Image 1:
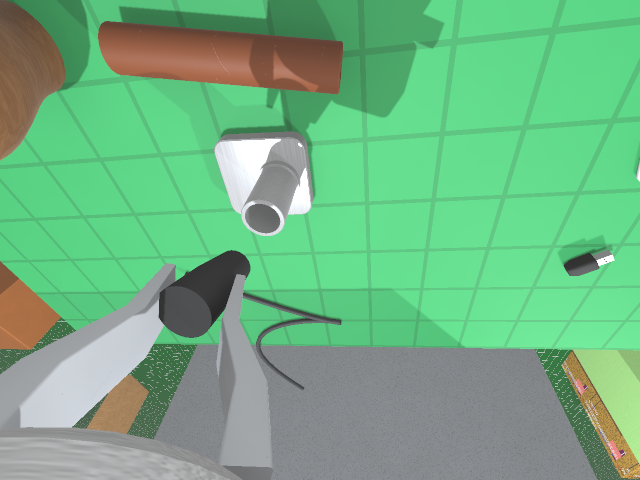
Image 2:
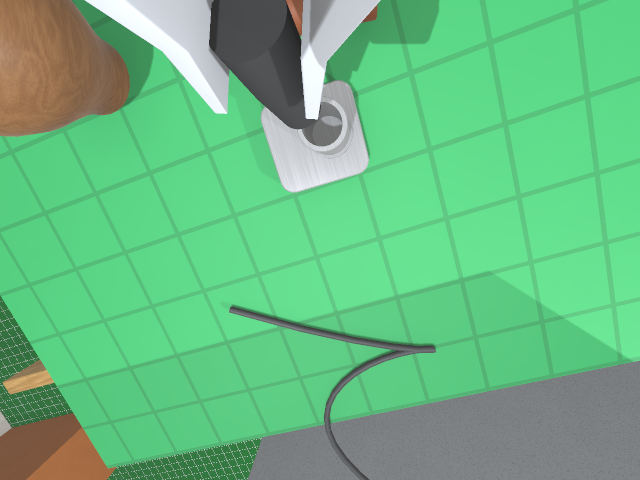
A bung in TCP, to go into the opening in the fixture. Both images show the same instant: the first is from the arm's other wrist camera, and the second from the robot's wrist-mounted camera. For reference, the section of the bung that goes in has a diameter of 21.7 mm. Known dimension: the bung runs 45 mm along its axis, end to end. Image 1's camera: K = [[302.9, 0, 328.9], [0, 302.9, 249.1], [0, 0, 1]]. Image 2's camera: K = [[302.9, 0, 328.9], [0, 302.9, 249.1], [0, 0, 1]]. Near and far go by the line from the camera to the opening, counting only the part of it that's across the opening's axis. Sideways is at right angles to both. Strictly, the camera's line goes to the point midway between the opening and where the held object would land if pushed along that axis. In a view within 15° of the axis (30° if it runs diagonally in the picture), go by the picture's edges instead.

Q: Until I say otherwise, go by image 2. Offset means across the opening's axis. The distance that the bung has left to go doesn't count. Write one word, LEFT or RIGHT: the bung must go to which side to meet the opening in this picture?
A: RIGHT
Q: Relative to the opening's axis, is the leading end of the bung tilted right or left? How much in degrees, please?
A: right, 8°
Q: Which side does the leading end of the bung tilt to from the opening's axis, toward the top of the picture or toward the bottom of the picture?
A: down
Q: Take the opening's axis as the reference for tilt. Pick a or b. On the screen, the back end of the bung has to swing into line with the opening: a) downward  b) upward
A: a
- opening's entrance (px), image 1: (262, 219)
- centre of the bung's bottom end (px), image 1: (234, 265)
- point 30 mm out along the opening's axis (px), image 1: (249, 250)
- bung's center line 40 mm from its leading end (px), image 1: (190, 306)
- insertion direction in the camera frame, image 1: [0.08, -0.65, 0.76]
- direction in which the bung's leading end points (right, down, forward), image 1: [0.15, -0.36, 0.92]
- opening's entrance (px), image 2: (321, 124)
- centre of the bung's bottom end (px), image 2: (300, 108)
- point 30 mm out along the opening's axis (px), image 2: (314, 115)
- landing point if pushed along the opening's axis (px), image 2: (314, 123)
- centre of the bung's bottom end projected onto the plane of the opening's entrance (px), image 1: (256, 217)
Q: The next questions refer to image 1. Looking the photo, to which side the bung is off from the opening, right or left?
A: Left
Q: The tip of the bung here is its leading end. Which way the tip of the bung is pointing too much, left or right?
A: It points too much to the right.
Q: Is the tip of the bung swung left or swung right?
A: It's swung right.
